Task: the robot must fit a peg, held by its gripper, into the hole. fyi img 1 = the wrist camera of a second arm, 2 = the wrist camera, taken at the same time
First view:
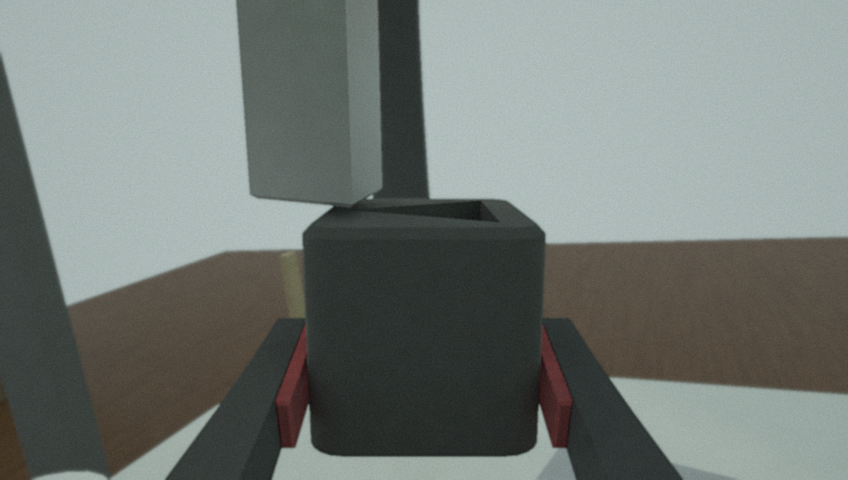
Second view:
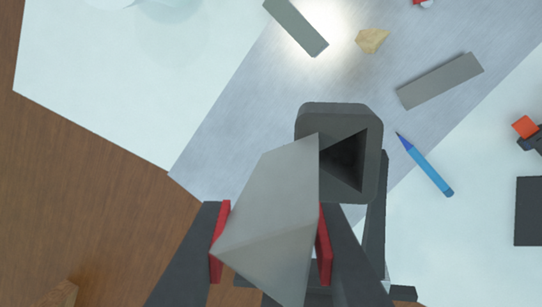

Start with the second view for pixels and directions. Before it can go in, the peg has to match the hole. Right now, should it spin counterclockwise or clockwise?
counterclockwise
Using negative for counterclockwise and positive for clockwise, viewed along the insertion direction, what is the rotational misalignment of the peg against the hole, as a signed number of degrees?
+6°
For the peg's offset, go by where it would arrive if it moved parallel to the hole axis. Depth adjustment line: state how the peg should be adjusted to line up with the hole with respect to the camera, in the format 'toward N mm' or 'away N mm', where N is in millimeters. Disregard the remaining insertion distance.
away 3 mm
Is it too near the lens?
Yes
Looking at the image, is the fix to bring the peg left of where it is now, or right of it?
The fix is to bring it right.
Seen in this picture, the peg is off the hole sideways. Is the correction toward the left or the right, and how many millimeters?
Toward the right, 21 mm
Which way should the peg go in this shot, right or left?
It should go right.
